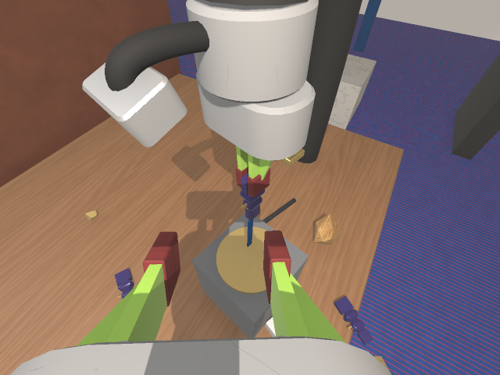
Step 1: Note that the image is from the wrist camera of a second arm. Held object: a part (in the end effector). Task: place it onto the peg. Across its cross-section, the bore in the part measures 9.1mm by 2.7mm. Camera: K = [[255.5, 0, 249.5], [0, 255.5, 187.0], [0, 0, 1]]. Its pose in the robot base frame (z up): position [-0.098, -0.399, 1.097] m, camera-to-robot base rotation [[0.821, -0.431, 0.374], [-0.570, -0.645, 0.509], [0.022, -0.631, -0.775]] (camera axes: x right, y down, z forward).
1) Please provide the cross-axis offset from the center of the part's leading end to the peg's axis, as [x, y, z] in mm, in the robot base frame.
[-2.0, 1.2, 0.0]

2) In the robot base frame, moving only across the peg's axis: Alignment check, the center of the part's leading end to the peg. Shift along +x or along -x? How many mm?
-x, 2.0 mm

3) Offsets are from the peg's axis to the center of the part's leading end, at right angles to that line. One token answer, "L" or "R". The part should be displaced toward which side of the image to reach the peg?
L

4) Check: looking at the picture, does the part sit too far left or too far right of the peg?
Too far right

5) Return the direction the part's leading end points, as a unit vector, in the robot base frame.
[0.01, -0.04, -1.00]

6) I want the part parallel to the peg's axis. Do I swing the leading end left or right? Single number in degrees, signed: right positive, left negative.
-2

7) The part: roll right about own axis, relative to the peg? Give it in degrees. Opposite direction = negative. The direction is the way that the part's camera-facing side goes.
-3
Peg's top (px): (250, 219)
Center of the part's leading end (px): (252, 214)
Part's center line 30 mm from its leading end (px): (252, 198)
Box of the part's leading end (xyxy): [245, 208, 260, 221]
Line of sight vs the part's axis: 35 degrees
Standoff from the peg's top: 9.1 mm
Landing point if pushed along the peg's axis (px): (252, 219)
